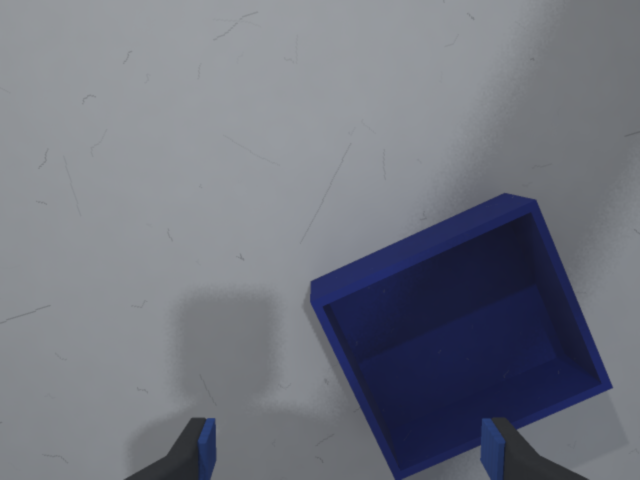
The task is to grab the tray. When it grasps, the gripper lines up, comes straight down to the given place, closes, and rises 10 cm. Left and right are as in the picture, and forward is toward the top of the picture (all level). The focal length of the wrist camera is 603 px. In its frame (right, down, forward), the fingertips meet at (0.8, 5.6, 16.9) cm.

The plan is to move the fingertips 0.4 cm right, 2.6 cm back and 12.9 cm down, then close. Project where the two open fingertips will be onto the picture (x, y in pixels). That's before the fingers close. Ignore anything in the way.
(266, 365) and (414, 365)

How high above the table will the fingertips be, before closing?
1.1 cm

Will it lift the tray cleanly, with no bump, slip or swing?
Yes

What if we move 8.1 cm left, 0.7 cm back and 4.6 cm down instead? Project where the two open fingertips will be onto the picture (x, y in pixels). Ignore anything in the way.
(9, 397) and (218, 398)

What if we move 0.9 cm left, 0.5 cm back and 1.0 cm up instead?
(176, 472) and (456, 472)

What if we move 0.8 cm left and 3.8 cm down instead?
(209, 387) and (426, 387)

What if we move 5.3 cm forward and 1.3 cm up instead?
(202, 262) and (503, 263)

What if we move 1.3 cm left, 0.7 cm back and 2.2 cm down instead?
(187, 428) and (421, 428)

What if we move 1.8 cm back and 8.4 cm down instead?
(249, 386) and (424, 386)
